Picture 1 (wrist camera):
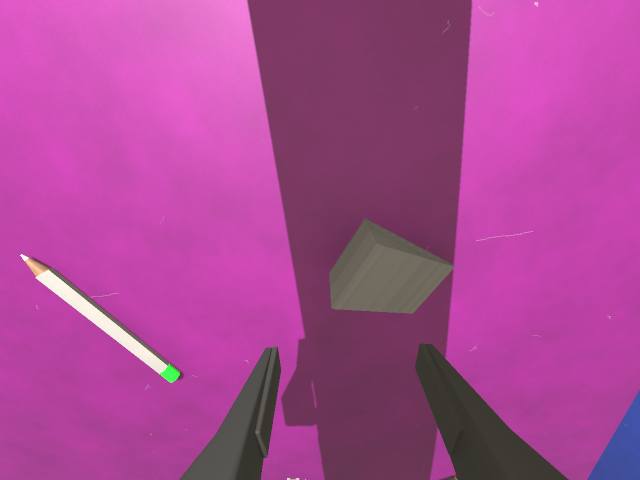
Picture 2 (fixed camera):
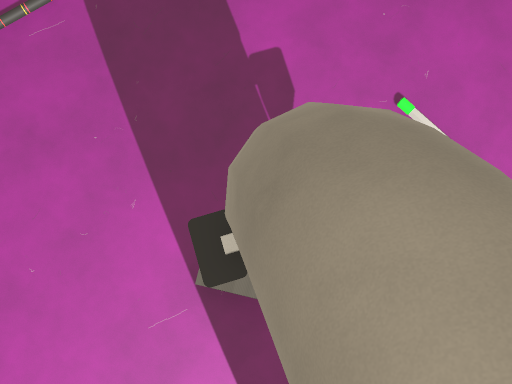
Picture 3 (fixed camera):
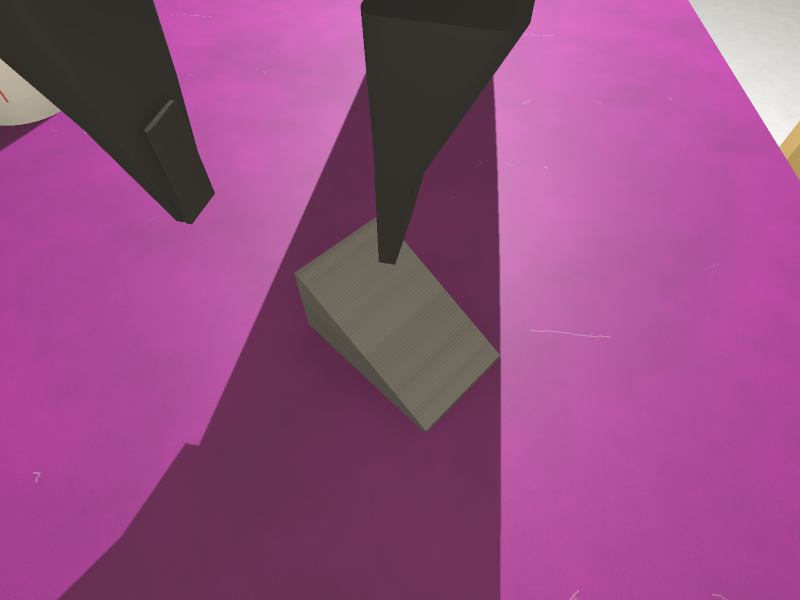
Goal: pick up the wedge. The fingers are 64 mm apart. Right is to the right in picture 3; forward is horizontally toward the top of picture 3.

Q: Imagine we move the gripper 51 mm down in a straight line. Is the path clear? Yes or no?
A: No
